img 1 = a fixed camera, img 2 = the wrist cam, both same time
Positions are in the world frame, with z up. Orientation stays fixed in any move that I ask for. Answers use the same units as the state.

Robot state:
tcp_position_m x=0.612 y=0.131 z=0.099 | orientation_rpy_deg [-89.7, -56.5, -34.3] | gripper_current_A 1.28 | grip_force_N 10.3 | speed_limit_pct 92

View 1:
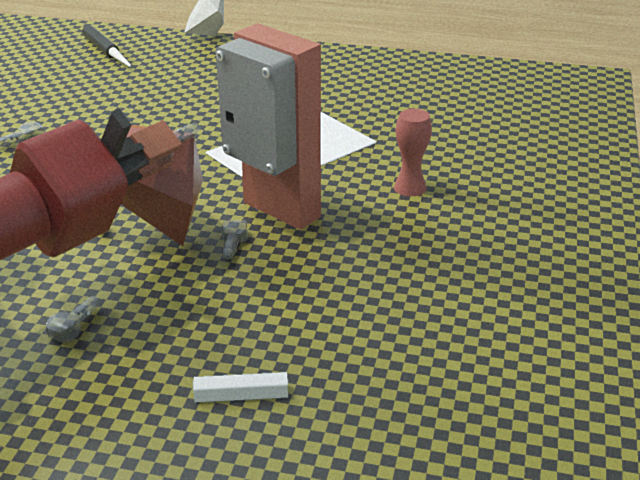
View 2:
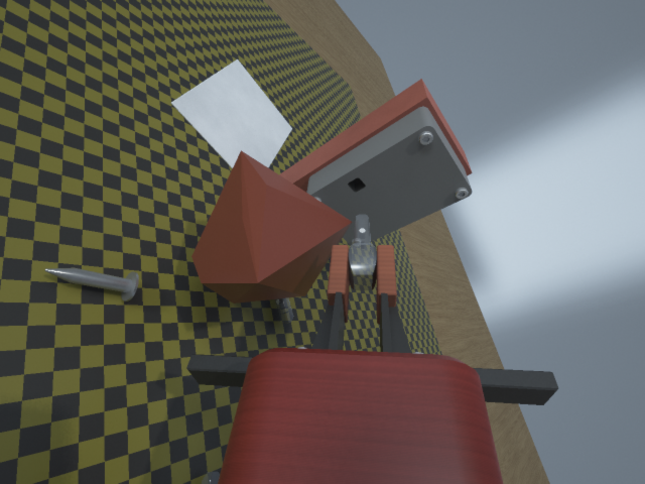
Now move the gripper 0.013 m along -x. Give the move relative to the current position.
x=-0.013 y=0.000 z=0.000
